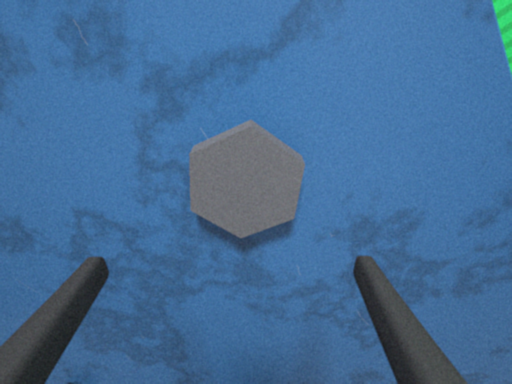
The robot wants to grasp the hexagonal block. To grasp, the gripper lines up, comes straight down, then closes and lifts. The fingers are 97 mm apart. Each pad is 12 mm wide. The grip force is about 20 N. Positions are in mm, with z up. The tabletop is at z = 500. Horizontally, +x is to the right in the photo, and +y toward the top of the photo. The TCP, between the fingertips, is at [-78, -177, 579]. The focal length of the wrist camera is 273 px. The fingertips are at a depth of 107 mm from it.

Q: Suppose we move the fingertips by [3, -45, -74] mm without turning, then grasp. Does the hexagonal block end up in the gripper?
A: No.
